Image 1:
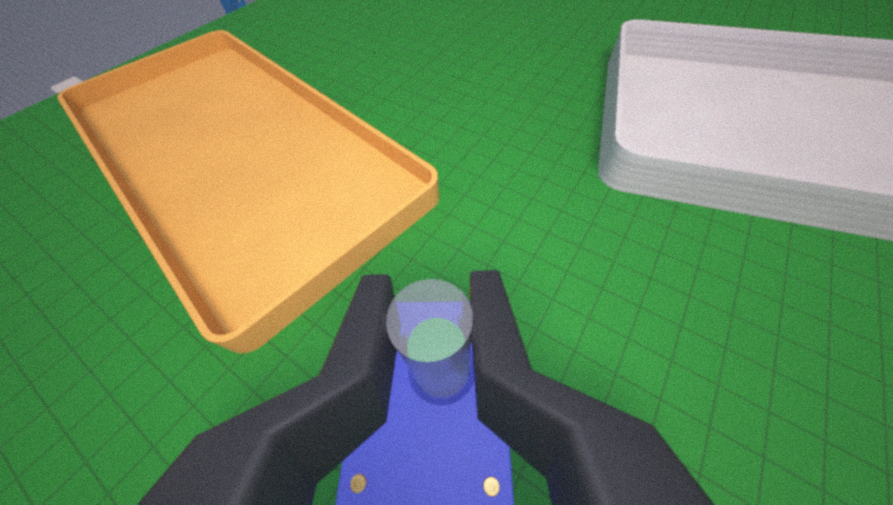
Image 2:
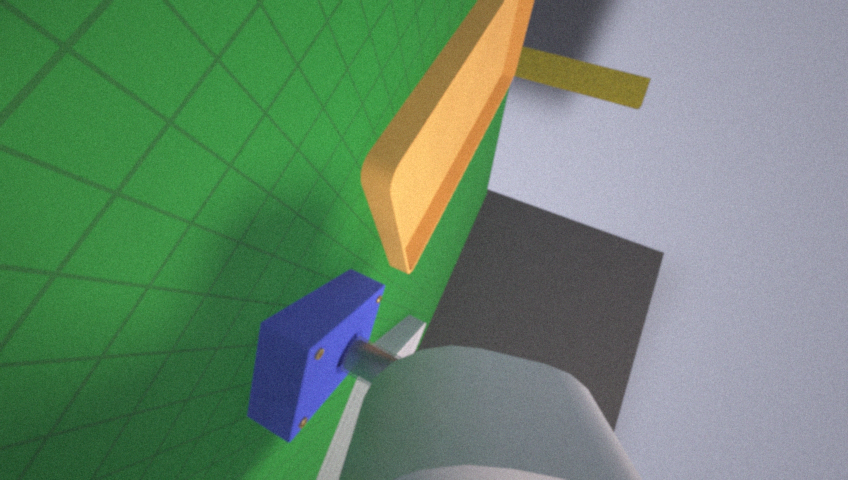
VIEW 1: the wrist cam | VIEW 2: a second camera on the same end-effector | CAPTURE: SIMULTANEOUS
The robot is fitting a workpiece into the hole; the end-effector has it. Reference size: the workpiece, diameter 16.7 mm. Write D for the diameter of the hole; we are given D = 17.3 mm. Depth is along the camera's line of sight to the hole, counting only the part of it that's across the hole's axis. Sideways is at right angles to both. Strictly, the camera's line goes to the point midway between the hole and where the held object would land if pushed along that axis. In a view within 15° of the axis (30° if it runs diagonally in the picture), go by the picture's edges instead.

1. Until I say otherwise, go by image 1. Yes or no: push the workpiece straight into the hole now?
Yes. It's lined up and straight, so slide it straight in.

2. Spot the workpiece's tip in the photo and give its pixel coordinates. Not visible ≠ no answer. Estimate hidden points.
x=442, y=368

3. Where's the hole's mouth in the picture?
x=441, y=367

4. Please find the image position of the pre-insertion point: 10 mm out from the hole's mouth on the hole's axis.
x=439, y=359

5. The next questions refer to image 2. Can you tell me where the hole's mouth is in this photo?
x=350, y=351

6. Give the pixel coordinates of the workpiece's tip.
x=350, y=352

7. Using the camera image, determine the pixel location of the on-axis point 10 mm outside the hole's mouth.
x=368, y=361

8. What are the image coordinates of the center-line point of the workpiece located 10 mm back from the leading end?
x=368, y=362

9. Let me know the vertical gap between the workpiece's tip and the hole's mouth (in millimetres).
0

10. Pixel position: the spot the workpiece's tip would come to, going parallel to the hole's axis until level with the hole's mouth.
x=349, y=352

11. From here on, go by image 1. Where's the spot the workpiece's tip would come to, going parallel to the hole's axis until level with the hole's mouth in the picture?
x=442, y=368
